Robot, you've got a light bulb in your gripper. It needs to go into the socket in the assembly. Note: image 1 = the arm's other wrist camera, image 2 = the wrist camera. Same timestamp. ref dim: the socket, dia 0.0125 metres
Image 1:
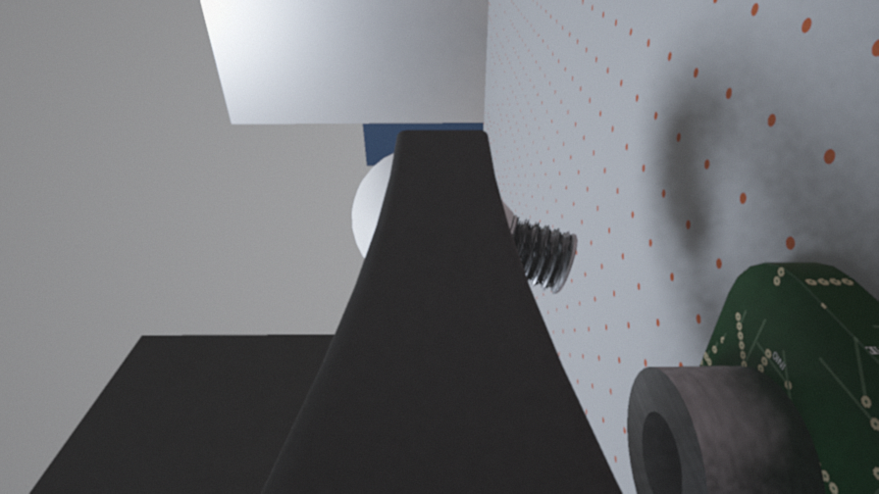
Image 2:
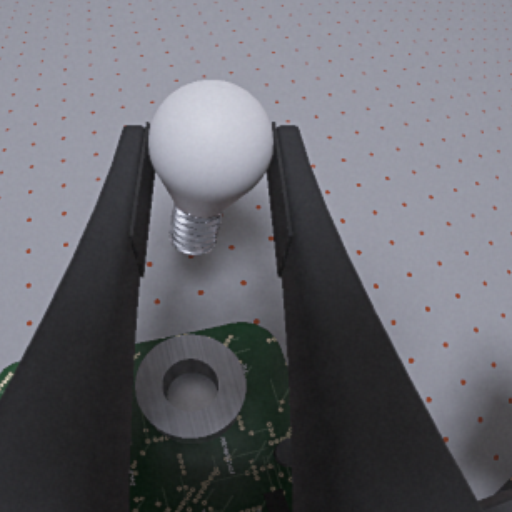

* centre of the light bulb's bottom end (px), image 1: [566, 264]
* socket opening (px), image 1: [660, 460]
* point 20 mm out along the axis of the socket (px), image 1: [511, 460]
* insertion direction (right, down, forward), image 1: [1.00, -0.01, 0.00]
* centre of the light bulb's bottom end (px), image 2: [192, 240]
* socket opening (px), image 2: [190, 384]
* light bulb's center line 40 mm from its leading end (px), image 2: [221, 86]
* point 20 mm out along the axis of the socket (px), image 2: [185, 358]
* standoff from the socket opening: 0.0067 m
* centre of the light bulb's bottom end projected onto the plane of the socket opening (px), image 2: [193, 254]
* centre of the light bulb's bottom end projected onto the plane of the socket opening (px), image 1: [603, 264]
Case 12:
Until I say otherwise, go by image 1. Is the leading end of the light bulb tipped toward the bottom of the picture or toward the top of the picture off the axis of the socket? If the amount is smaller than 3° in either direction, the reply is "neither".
down
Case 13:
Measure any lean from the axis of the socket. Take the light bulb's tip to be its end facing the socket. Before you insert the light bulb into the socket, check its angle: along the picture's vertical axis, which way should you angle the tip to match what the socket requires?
Up
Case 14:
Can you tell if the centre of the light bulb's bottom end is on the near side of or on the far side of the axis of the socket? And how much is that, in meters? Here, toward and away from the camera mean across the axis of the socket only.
far side, 0.0174 m
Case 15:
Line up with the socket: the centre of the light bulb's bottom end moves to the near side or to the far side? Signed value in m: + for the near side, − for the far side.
0.0174
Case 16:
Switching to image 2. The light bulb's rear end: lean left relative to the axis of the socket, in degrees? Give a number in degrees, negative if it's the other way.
-11.4
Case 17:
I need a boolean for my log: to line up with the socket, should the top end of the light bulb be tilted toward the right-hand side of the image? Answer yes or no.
no
